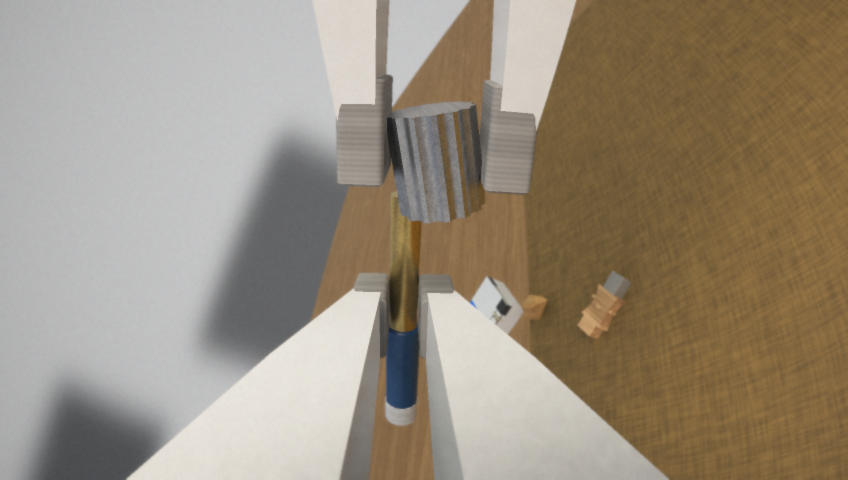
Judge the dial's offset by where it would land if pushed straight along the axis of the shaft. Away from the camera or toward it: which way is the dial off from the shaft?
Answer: toward

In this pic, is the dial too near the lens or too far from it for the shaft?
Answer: Too near

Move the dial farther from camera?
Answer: Yes

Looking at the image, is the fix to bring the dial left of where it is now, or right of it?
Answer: The fix is to bring it left.

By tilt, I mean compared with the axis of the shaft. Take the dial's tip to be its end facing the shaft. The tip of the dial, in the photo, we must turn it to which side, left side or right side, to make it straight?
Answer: left

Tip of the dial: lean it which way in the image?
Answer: Left

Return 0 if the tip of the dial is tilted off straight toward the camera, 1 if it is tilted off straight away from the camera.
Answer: 1
